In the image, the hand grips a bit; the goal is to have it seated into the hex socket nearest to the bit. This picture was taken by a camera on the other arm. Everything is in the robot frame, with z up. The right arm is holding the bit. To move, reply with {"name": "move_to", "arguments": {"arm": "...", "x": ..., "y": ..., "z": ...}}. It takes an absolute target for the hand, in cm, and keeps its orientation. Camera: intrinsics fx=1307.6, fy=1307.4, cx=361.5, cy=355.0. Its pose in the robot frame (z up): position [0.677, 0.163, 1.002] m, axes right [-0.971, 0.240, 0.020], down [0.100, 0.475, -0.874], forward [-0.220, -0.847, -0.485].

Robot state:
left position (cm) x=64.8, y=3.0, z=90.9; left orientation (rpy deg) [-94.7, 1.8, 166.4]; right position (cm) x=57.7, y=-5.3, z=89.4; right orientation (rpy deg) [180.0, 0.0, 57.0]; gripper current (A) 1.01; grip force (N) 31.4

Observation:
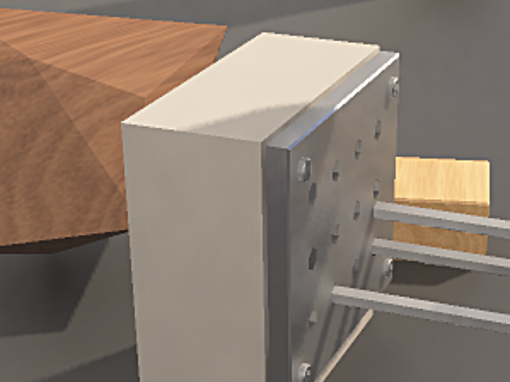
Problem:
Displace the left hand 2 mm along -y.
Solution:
{"name": "move_to", "arguments": {"arm": "left", "x": 64.8, "y": 2.8, "z": 90.9}}
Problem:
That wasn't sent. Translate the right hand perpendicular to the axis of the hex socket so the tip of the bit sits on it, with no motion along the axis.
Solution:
{"name": "move_to", "arguments": {"arm": "right", "x": 57.7, "y": -5.4, "z": 89.8}}
